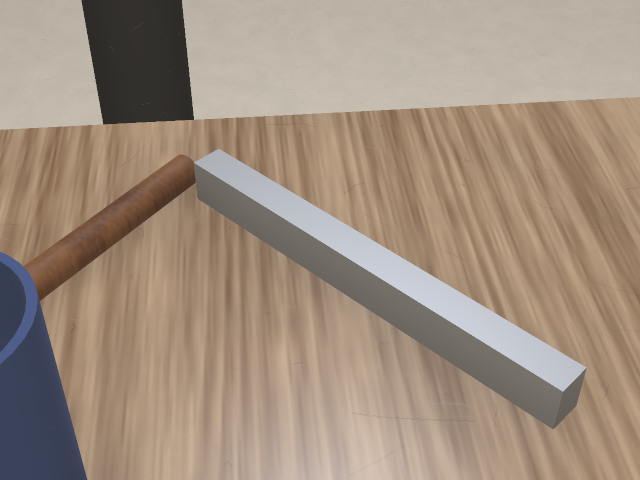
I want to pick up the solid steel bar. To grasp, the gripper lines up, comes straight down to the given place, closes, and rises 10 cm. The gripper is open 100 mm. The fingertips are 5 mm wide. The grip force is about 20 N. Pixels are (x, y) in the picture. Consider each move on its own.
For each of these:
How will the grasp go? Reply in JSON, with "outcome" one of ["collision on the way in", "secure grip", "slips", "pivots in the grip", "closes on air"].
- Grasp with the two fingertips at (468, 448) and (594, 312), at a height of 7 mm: {"outcome": "pivots in the grip"}
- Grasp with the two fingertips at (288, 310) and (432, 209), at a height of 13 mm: {"outcome": "secure grip"}
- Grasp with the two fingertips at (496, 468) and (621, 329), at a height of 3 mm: {"outcome": "pivots in the grip"}
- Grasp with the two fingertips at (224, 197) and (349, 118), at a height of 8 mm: {"outcome": "collision on the way in"}
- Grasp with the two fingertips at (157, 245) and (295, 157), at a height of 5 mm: {"outcome": "pivots in the grip"}
